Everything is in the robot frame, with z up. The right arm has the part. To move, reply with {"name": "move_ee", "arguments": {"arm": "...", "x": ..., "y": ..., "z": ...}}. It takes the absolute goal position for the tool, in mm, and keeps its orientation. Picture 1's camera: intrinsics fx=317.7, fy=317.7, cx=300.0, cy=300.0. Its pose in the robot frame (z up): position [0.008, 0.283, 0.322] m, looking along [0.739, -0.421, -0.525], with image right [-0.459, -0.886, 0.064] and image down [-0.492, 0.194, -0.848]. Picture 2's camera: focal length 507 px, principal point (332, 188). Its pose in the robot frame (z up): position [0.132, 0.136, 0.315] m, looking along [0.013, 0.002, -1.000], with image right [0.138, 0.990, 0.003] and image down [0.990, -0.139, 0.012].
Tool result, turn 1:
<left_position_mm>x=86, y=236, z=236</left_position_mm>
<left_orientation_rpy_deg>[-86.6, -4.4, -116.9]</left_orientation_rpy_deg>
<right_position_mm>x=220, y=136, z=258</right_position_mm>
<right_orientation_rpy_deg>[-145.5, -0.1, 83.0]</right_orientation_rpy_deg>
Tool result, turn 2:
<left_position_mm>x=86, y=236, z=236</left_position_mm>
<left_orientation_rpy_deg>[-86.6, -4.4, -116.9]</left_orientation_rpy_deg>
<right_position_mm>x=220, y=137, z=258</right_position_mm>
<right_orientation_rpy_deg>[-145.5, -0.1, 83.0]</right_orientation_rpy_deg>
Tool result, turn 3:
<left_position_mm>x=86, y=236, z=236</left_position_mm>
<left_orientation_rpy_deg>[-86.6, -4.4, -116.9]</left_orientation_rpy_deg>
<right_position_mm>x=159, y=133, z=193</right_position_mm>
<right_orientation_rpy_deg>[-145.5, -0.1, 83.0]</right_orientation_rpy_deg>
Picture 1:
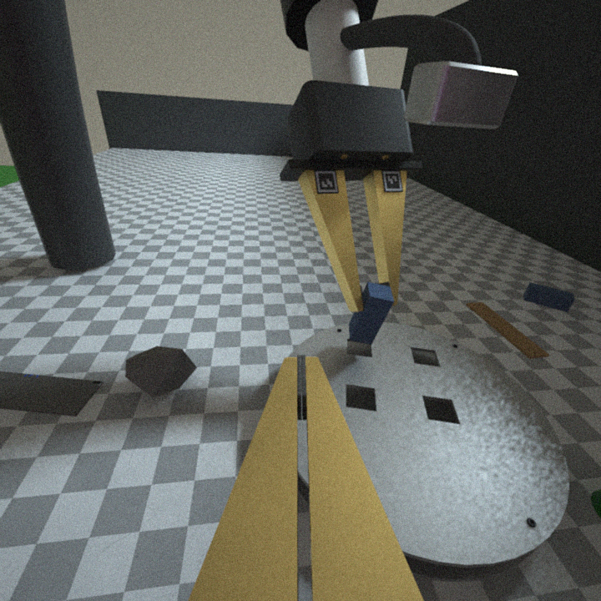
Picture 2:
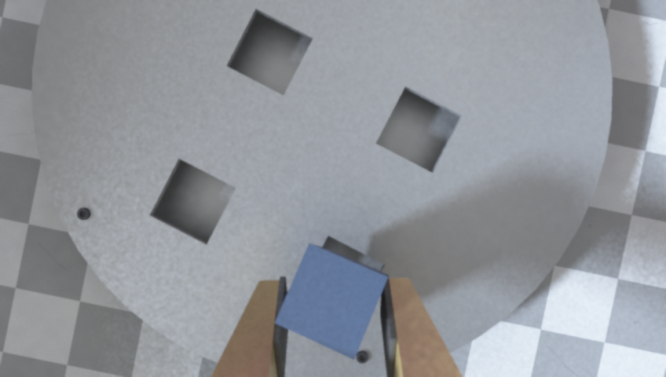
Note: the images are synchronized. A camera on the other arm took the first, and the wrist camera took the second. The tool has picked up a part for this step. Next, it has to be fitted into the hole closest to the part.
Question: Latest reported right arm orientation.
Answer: [-145.5, -0.1, 83.0]

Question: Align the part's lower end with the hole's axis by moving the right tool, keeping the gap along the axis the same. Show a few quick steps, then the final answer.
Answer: Now at x=159, y=133, z=193
Move by x=-1, y=-1, z=0
x: 159 - 1 = 158
y: 133 - 1 = 132
z: 193 + 0 = 193
Answer: {"name": "move_ee", "arguments": {"arm": "right", "x": 158, "y": 132, "z": 193}}

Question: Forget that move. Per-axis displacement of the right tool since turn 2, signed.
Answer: x=-61, y=-4, z=-65

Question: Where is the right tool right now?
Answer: x=159, y=133, z=193
